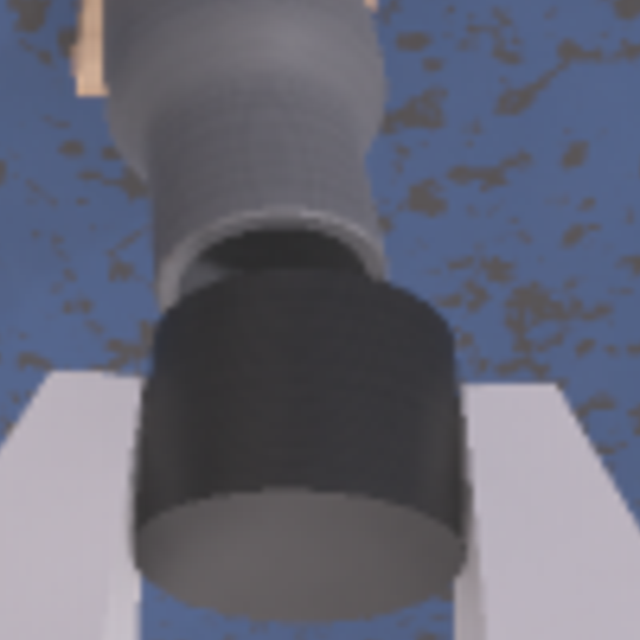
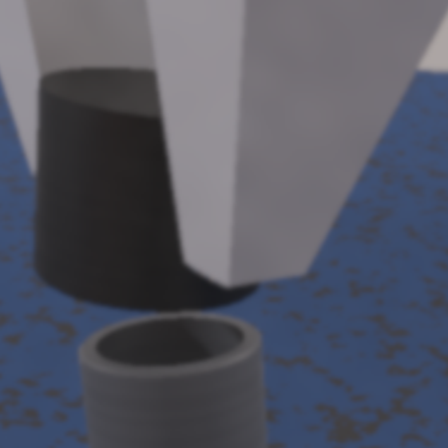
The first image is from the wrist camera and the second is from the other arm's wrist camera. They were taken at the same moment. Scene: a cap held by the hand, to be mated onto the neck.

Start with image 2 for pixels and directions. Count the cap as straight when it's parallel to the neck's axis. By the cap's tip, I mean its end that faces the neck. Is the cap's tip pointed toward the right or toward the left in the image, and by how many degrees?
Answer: Toward the left, 8°

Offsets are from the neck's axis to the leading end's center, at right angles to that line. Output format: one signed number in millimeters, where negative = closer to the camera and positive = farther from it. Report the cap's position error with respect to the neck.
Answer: 1.1

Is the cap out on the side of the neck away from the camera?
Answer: Yes

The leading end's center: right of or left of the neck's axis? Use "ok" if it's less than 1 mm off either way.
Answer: left

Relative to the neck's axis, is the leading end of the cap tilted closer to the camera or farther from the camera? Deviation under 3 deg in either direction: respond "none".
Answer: farther

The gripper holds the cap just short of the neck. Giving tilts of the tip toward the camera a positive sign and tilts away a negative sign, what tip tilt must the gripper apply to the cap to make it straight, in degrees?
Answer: +4°
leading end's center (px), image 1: (304, 351)
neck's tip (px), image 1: (272, 290)
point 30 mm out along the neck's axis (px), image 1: (313, 565)
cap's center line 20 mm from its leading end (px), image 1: (298, 550)
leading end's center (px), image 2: (148, 271)
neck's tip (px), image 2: (170, 340)
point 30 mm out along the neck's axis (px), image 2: (148, 83)
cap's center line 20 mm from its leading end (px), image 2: (160, 101)
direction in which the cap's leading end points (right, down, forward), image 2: [-0.12, 0.92, 0.37]
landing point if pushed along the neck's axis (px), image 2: (154, 338)
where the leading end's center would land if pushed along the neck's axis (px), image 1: (293, 281)
